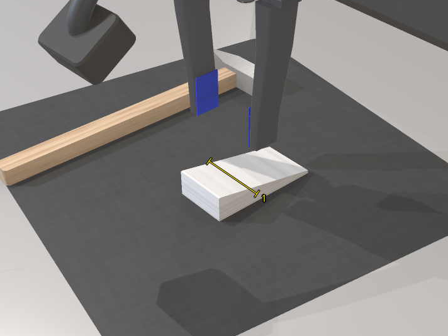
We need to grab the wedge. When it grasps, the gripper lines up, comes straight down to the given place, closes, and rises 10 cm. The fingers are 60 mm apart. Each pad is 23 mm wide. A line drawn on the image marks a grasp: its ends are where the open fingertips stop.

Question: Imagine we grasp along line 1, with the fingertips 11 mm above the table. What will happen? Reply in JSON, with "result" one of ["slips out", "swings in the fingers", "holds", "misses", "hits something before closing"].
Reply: {"result": "holds"}
